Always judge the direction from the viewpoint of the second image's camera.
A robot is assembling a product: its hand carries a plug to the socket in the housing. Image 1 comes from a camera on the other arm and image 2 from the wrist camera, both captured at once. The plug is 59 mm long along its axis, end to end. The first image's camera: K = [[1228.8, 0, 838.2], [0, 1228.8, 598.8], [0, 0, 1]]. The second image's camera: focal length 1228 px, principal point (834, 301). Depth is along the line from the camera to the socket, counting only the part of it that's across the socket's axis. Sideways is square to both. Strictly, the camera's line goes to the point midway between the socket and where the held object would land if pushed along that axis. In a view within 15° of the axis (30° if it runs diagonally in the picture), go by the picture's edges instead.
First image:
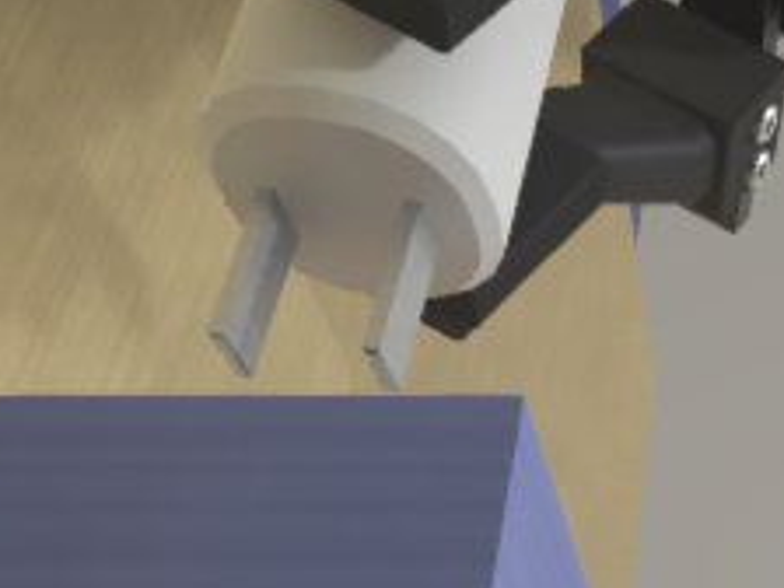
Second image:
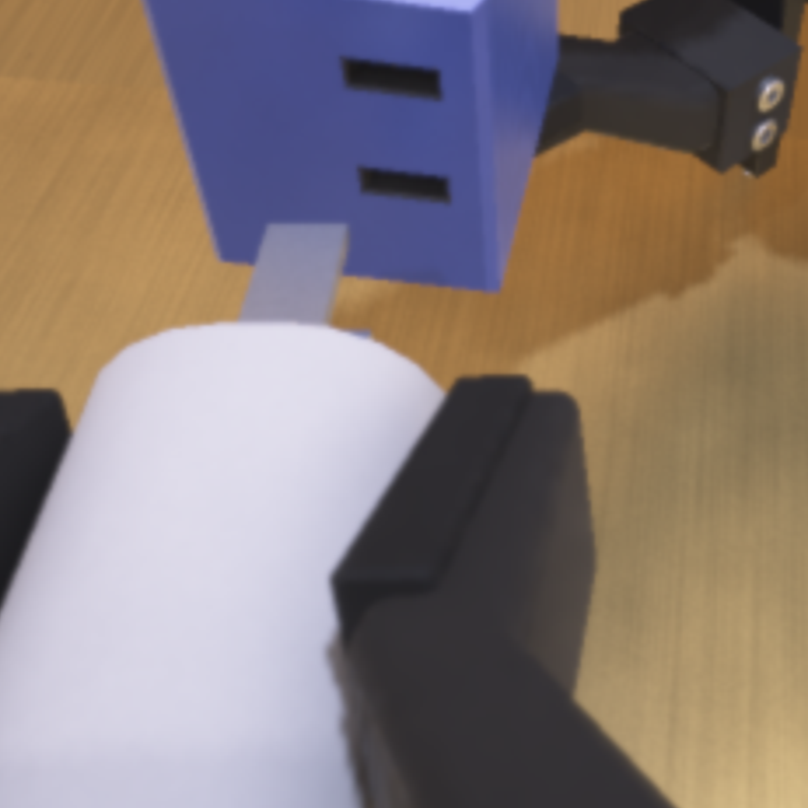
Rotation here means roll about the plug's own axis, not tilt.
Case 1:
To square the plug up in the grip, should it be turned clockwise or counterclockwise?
counterclockwise

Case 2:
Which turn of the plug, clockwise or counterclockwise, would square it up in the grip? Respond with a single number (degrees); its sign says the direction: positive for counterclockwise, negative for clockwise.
7
